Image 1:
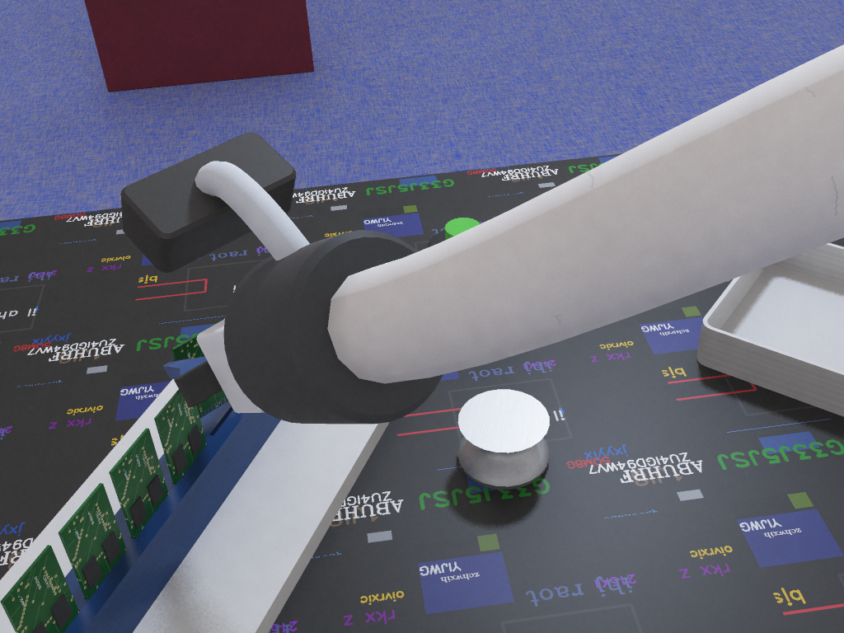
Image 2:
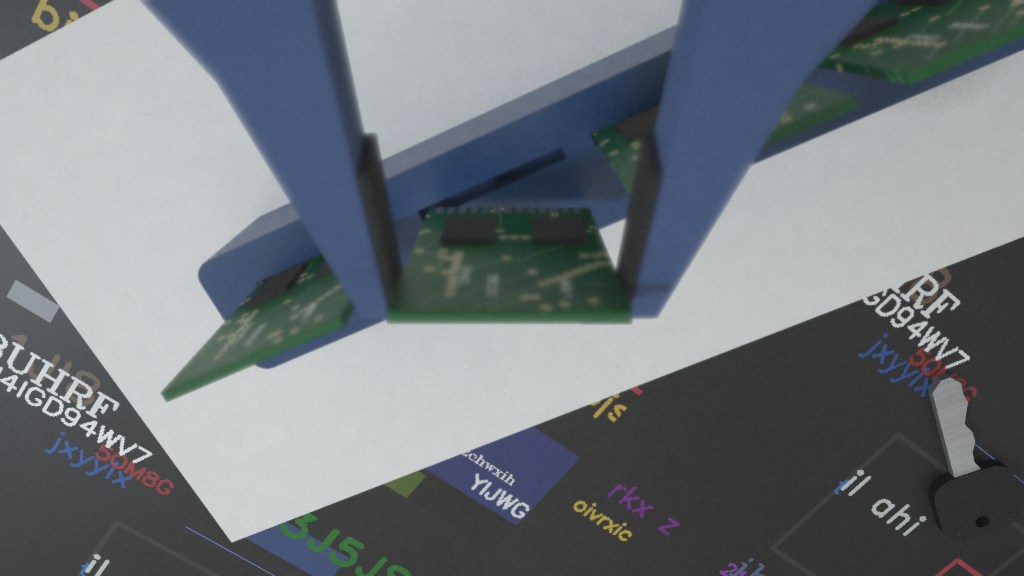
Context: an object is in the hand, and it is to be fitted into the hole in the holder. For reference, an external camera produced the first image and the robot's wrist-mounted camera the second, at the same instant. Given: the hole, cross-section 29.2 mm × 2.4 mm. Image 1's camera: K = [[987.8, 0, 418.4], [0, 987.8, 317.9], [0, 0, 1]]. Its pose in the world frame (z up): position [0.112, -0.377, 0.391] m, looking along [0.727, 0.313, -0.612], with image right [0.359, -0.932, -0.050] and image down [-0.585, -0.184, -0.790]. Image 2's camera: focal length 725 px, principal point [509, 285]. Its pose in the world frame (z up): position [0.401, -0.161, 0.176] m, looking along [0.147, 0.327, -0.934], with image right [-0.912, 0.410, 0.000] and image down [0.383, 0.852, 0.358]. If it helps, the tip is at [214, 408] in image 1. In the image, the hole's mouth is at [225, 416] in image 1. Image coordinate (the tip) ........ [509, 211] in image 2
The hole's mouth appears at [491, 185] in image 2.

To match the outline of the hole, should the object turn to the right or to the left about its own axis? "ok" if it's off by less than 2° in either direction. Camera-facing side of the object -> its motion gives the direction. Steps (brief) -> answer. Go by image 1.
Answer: Across its tip, its midline runs from [191, 423] to [236, 394]
Matched to the hole, that would run from [200, 427] to [228, 390]
So it's rolled about 24° to the left
Final answer: right

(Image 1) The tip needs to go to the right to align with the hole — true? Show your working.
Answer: Tip at [214, 408], hole at [225, 416]
Gap along the axis ≈ 5.5 mm
Pushed straight in, it lands at [216, 416]
Its miss has a component of 9.2 px to the left
Scale that way ≈ 1.98 px/mm
Offset = 9.2 / 1.98 = 4.6 mm
Final answer: yes

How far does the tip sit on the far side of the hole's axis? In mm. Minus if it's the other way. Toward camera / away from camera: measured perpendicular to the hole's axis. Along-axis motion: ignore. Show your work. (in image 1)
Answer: Image 1: tip at [214, 408], hole at [225, 416]
Image 2: tip at [509, 211], hole at [491, 185]
Let g be the gap along the axis, d the offset away from image 1's camera, and s the offset to the right in image 1
s ≈ -4.6 mm
In image 1 it looks 5.2 mm out along the axis: 0.75 g + 0.66 d = 5.2
In image 2 it looks 4.3 mm out along the axis: 0.23 g + 0.91 d - 0.34 s = 4.3
Solving: g = 5.5 mm, d = 1.6 mm
Final answer: 1.6

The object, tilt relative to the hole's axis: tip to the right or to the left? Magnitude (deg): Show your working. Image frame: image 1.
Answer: Tip at [214, 408]
30 mm back along its center line: [204, 364]
If it were straight, that would be at [203, 364]
The difference has a component of 0.3 px to the right
At about 2.07 px/mm, that's 0.3 / 2.07 = 0.1 mm
Its tail end leans asin(0.1 / 30) = 0° that way
Final answer: 0°

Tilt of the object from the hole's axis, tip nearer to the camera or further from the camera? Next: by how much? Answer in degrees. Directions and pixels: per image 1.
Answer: further, 1°
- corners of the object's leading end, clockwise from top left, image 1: [190, 422], [236, 394], [237, 395], [192, 423]
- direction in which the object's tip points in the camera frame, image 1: [0.04, 0.78, 0.62]
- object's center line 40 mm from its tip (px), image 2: [509, 290]
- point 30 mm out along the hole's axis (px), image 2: [486, 232]
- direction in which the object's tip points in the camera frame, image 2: [0.00, -0.35, 0.94]
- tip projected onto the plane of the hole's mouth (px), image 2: [509, 203]
